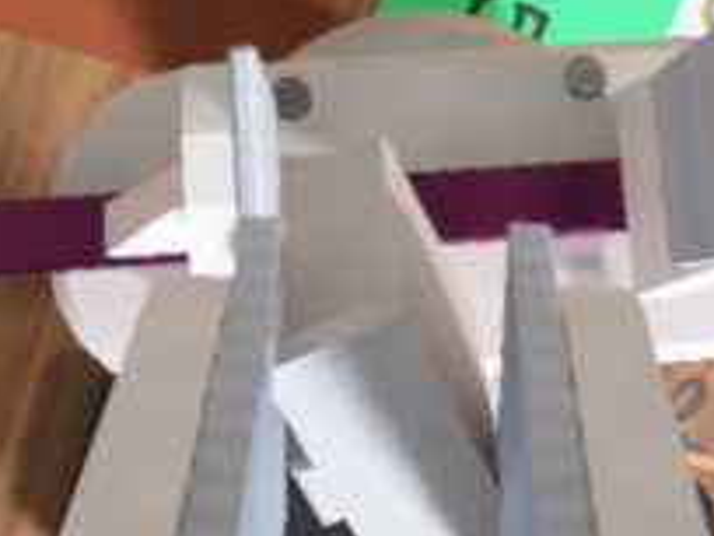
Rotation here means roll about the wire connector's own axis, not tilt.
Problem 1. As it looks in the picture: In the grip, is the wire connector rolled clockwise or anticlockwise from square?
Anticlockwise
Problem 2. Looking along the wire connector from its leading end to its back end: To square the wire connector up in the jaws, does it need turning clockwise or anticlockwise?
Anticlockwise
